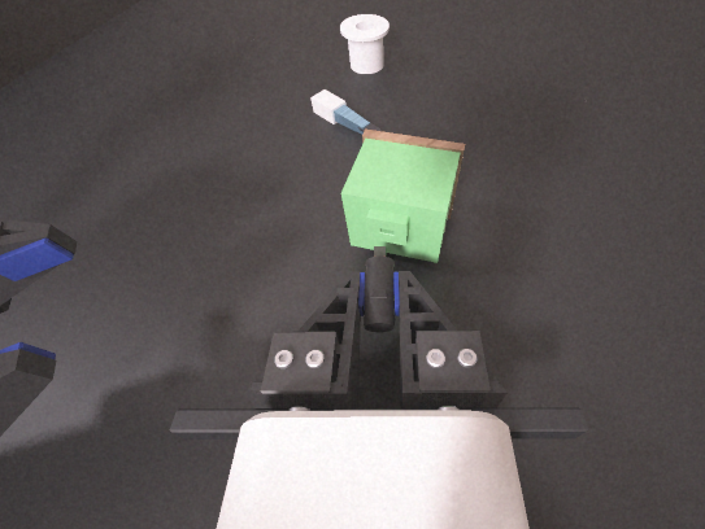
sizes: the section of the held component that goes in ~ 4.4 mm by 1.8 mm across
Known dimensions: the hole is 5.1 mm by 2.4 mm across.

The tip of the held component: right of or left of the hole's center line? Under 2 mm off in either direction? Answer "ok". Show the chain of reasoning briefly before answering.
Tip at (380, 247), hole at (386, 232)
Gap along the axis ≈ 5.4 mm
Pushed straight in, it lands at (383, 236)
Its miss has a component of 1.3 px left
Scale that way ≈ 2.63 px/mm
Offset = 1.3 / 2.63 = 0.5 mm
Answer: ok

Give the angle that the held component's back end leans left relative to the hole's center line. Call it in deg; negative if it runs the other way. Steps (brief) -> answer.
Tip at (380, 247)
30 mm back along its center line: (379, 321)
If it were straight, that would be at (356, 319)
The difference has a component of 22.1 px right
At about 3.01 px/mm, that's 22.1 / 3.01 = 7.3 mm
Its back end leans asin(7.3 / 30) = 14° that way, so its tip points left
Answer: -14

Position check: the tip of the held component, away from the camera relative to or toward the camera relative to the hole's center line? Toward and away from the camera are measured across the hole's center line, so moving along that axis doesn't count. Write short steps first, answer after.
Tip at (380, 247), hole at (386, 232)
Gap along the axis ≈ 5.4 mm
Pushed straight in, it lands at (383, 236)
Its miss has a component of 5.2 px away from the camera
Scale that way ≈ 1.53 px/mm
Offset = 5.2 / 1.53 = 3.4 mm
Answer: Away

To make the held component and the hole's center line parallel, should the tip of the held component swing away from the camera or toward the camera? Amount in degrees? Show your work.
If it were straight, the held component would be seen about 57° from end-on
It's seen about 54° from end-on
Its back end leans 57 - 54 = 3° toward the camera, so its tip points away from the camera
Answer: 3° toward

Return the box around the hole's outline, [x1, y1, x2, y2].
[379, 228, 393, 235]

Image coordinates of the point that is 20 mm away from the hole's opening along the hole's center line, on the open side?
(372, 276)

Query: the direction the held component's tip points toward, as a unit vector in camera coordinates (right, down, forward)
[0.00, -0.85, 0.53]

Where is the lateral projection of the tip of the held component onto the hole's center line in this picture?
(382, 243)
